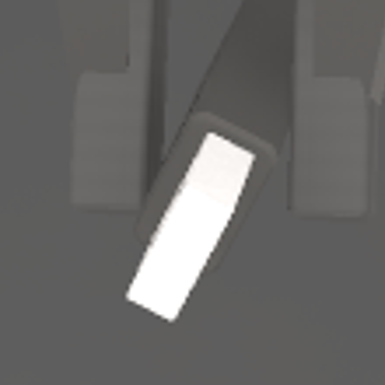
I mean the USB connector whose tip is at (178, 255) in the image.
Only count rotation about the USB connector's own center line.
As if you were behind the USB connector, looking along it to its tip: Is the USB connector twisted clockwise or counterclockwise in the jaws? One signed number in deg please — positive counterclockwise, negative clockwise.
28
